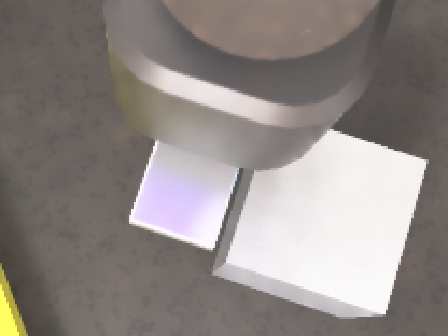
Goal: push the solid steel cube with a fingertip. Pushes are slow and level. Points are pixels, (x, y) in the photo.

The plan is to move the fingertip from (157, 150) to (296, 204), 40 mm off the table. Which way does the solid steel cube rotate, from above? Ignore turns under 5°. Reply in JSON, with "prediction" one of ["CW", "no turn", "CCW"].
{"prediction": "no turn"}
